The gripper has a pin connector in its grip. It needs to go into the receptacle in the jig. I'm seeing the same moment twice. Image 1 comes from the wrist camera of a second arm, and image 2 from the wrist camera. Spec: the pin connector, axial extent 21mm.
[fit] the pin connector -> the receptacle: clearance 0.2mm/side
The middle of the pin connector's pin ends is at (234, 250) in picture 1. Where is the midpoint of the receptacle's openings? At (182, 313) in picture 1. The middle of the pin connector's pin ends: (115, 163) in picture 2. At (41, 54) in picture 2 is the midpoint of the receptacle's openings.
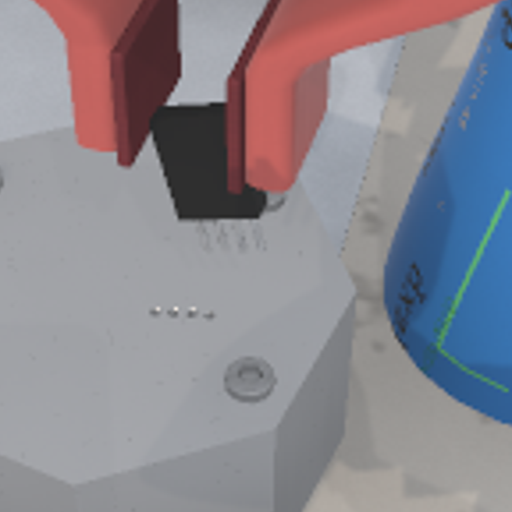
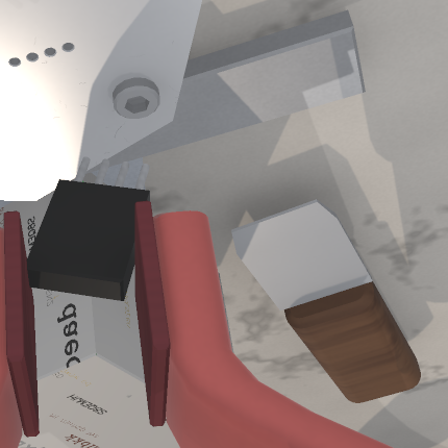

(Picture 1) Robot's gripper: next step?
Swing the pin connector's back end 13° to the right and 15° toward the viewer, pivoting on its tip. Turn it 13° anticlockwise, as seen from its back end. Shift the pin connector 0.72 cm to the left and 0.50 cm away from the viewer. Then slide it straight in.
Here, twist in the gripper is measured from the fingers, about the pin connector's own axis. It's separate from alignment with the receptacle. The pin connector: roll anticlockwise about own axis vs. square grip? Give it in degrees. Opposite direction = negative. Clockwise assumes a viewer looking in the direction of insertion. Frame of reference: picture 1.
0
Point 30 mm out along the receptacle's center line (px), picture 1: (175, 158)
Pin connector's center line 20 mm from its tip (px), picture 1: (195, 117)
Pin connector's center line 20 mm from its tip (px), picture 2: (75, 278)
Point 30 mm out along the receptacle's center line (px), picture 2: (51, 234)
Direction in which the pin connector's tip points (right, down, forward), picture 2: [0.24, -0.70, 0.68]
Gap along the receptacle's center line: 1.81 cm
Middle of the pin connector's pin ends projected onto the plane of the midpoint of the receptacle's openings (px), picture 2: (104, 62)
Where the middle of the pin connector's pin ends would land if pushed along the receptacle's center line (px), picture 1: (235, 339)
